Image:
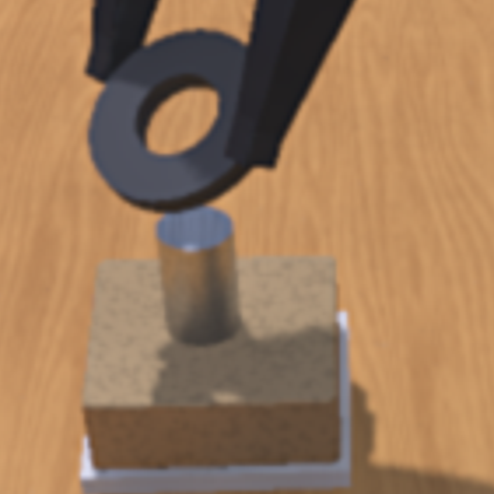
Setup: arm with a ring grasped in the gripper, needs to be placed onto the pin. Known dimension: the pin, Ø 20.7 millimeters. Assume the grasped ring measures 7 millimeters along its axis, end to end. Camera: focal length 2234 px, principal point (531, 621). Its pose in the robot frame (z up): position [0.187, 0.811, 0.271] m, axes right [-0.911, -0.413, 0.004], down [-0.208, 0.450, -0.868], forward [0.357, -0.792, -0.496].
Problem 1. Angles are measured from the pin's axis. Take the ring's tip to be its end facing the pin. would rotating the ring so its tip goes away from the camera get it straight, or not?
no
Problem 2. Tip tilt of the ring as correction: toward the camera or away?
As correction, the tip should be tilted 22° toward the camera.
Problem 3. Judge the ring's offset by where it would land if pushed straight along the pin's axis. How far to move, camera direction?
6.4 mm toward the camera.
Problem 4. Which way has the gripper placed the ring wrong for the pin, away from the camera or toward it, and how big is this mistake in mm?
Away from the camera, 6.4 mm.
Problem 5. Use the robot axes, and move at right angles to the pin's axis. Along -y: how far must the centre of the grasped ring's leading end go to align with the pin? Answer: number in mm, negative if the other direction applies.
-5.7
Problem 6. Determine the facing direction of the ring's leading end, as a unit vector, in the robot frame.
[-0.04, -0.68, -0.73]
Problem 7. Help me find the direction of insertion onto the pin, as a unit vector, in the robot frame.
[0.12, -0.22, -0.97]
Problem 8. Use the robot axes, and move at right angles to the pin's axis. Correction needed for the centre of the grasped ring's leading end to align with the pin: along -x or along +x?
-x
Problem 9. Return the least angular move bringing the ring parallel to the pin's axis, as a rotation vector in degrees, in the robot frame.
[30, -7, 5]
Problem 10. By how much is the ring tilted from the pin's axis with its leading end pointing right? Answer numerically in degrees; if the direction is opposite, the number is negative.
23
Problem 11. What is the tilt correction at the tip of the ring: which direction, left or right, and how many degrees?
Left, 23°
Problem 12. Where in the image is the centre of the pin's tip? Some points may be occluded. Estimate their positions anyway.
(194, 227)
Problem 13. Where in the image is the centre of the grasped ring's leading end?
(188, 128)
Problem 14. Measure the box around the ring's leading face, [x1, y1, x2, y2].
[101, 44, 277, 214]
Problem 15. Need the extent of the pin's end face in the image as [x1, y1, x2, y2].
[155, 205, 233, 249]
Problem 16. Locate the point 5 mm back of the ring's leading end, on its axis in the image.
(179, 117)
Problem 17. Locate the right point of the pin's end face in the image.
(233, 224)
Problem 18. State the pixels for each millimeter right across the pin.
3.8
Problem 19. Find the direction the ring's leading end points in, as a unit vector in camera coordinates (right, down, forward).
[0.31, 0.34, 0.89]
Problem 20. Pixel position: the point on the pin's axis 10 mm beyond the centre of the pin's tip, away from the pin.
(191, 195)
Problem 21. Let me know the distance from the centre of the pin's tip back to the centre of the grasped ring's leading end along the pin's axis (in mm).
26.3 mm
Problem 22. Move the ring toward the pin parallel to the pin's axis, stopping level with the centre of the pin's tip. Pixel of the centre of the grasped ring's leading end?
(196, 213)
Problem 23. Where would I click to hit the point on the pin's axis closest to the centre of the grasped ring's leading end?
(186, 141)
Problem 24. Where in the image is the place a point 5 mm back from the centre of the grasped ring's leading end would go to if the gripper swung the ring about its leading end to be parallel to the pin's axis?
(186, 111)
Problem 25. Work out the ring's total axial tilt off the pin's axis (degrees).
31 degrees
